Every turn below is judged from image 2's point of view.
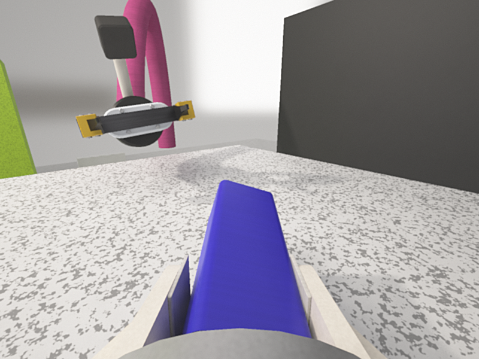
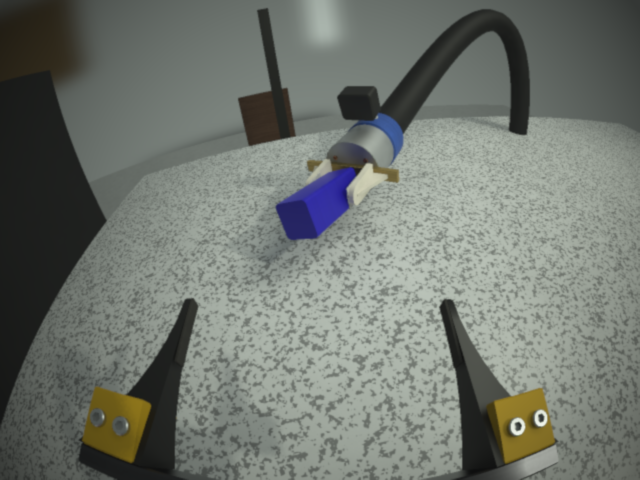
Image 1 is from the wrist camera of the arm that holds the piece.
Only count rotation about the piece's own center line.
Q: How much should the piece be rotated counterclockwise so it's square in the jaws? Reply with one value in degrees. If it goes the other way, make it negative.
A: -17
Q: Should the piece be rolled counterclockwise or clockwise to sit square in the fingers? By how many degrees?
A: clockwise, 17°
